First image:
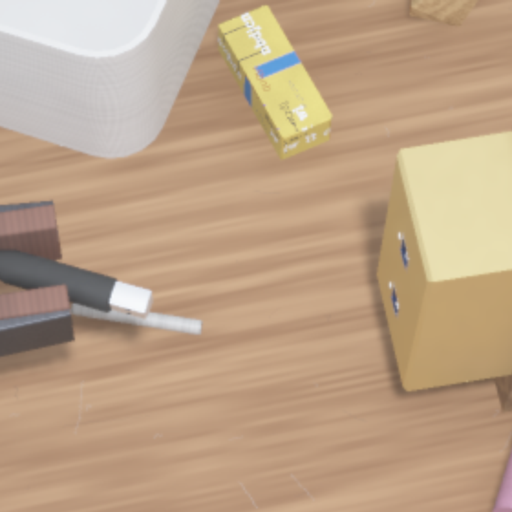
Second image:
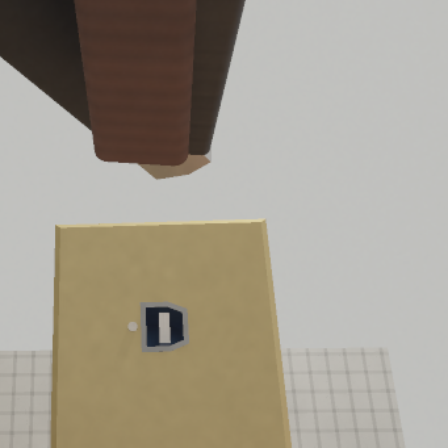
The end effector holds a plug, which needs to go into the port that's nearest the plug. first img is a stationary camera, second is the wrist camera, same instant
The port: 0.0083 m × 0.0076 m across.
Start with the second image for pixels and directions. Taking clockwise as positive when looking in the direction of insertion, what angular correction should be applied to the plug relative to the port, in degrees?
-6°
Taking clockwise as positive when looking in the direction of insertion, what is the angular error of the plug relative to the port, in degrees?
6°
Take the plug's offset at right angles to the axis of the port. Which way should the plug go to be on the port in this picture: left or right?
left
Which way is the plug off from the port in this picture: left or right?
right
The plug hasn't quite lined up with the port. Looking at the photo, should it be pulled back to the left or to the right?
It should be pulled back to the left.
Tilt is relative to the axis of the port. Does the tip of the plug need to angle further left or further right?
Further left
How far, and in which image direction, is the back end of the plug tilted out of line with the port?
28° to the left
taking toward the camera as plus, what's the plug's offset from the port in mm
+2.9 mm
